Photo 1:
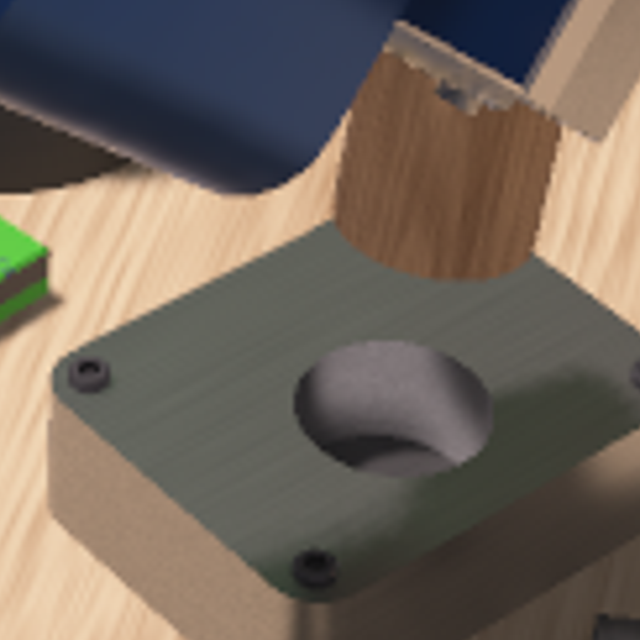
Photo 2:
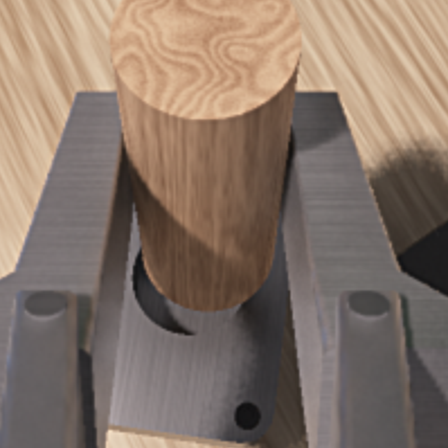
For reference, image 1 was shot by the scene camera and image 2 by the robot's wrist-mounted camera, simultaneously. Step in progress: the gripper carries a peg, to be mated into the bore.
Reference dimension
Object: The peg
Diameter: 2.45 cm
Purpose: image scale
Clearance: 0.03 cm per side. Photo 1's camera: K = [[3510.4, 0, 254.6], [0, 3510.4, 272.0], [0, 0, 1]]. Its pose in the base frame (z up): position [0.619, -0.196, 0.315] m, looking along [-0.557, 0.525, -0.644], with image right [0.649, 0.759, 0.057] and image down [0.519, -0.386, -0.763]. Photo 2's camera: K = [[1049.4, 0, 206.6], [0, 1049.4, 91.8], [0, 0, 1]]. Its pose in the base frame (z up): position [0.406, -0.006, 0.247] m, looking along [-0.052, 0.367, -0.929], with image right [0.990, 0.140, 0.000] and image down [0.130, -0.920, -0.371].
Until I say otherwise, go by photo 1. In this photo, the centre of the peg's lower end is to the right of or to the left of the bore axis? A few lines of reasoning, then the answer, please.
Tip at (433, 222), bore at (393, 407)
Gap along the axis ≈ 33.1 mm
Pushed straight in, it lands at (409, 429)
Its miss has a component of 18.0 px to the right
Scale that way ≈ 8.05 px/mm
Offset = 18.0 / 8.05 = 2.2 mm
So: Right
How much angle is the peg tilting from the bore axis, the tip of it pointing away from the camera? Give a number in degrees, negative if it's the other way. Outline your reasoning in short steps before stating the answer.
If it were straight, the peg would be seen about 51° from end-on
It's seen about 58° from end-on
Its back end leans 58 - 51 = 7° further from the camera, so its tip points nearer to the camera
So: -7
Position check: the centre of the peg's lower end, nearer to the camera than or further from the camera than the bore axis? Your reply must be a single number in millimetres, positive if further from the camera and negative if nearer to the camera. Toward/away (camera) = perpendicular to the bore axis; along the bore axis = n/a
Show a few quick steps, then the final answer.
Tip at (433, 222), bore at (393, 407)
Gap along the axis ≈ 33.1 mm
Pushed straight in, it lands at (409, 429)
Its miss has a component of 19.5 px nearer to the camera
Scale that way ≈ 5.41 px/mm
Offset = 19.5 / 5.41 = 3.6 mm
So: -3.6
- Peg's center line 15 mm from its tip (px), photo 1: (456, 114)
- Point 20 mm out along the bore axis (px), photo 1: (407, 285)
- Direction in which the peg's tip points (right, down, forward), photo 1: [-0.15, 0.82, 0.55]
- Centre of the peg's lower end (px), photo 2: (208, 248)
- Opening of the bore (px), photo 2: (190, 276)
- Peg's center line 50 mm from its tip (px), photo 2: (206, 119)
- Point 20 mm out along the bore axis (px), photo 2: (188, 255)
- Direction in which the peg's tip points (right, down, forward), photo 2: [0.01, 0.50, 0.86]
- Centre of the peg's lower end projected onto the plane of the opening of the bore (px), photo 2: (208, 283)
